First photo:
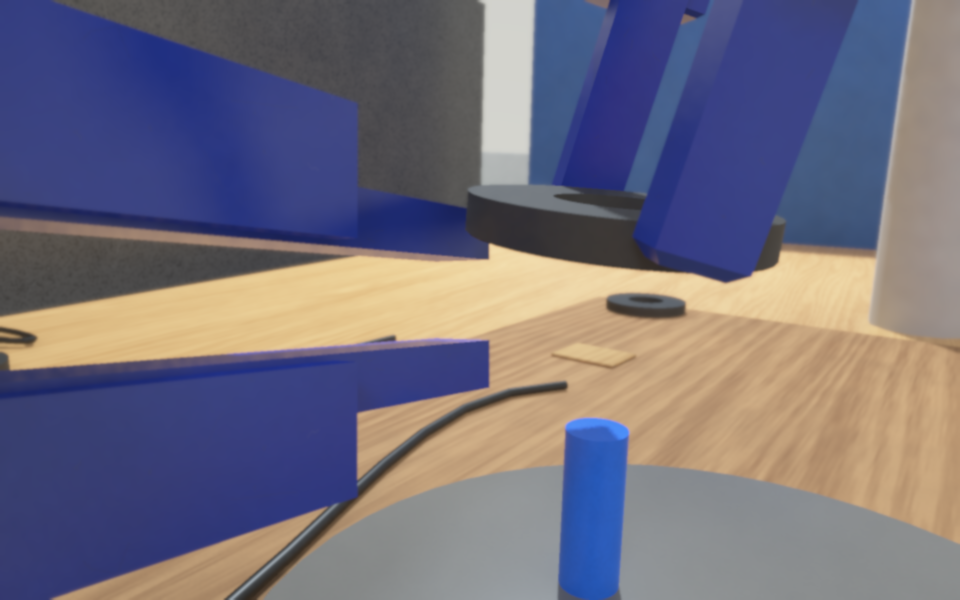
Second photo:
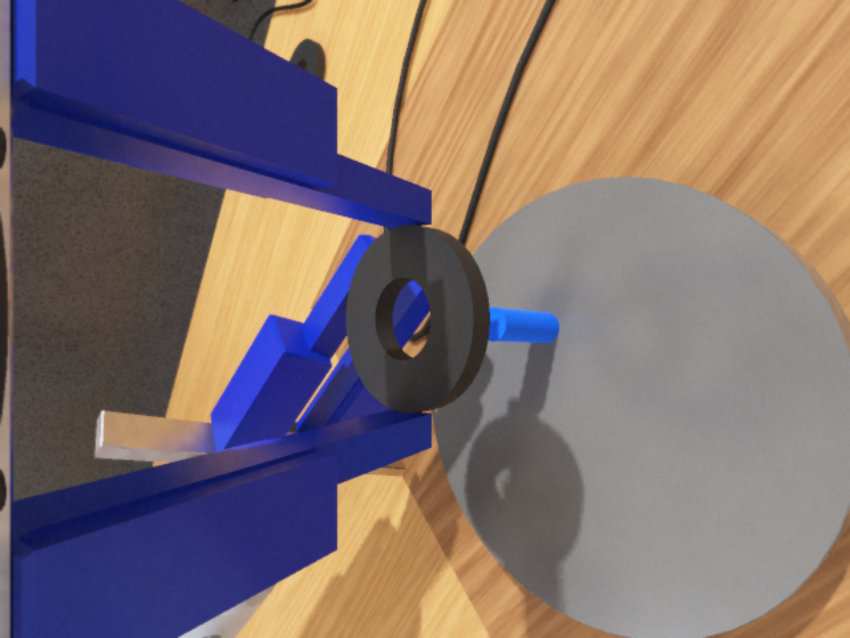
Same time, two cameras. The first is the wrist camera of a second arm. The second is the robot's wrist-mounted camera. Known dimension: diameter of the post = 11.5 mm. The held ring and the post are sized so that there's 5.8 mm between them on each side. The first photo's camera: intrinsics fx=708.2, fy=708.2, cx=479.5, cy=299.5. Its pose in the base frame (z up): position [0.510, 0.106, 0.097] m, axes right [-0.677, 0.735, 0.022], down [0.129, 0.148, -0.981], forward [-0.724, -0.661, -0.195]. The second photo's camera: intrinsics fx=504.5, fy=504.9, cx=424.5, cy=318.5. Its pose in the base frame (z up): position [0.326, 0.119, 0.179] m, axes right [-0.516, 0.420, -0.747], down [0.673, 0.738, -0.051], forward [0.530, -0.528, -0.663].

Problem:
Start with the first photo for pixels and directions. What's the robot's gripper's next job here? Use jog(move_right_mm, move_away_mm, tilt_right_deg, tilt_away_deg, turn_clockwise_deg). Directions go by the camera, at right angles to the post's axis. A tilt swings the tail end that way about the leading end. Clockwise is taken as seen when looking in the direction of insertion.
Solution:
jog(-1.4, -0.4, -4, 2, 0)
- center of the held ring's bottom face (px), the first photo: (615, 241)
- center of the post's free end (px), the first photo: (597, 429)
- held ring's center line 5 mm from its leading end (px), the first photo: (619, 212)
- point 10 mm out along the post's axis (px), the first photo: (600, 376)
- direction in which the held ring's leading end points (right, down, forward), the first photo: [-0.08, 0.97, 0.24]
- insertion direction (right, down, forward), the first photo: [-0.02, 0.98, 0.20]
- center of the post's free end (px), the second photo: (492, 324)
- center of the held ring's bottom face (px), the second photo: (418, 318)
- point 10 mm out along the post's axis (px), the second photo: (472, 322)
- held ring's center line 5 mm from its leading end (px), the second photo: (406, 318)
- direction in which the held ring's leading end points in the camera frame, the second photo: [0.71, 0.00, 0.70]
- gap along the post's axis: 34.2 mm
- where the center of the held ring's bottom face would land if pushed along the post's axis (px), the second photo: (496, 324)
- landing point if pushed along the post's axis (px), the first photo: (604, 429)
